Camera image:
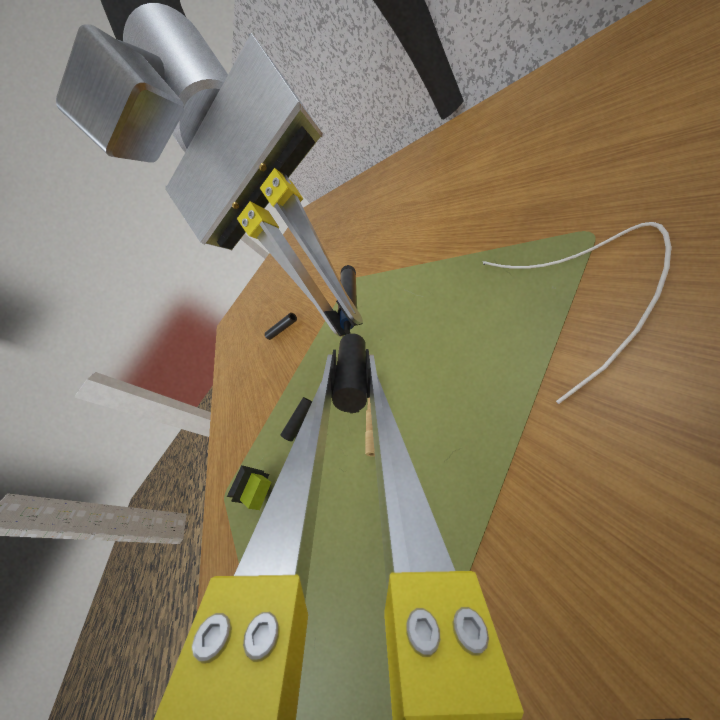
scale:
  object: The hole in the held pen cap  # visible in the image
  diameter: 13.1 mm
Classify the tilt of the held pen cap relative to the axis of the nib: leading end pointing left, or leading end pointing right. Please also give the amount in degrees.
Right, 2°
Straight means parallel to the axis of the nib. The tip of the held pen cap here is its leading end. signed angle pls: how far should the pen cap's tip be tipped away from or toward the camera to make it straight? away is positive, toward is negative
-3°
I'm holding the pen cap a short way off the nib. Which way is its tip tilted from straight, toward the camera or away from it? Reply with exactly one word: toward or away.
away
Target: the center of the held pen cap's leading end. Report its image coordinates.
(352, 344)
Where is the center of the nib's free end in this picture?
(347, 331)
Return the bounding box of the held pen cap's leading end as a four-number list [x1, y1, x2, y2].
[339, 333, 365, 355]
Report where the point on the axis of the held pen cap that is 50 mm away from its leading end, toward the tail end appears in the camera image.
(349, 399)
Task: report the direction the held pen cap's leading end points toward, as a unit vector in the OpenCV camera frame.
[0.01, -0.59, 0.81]
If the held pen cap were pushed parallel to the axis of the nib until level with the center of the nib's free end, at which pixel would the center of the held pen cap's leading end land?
(352, 330)
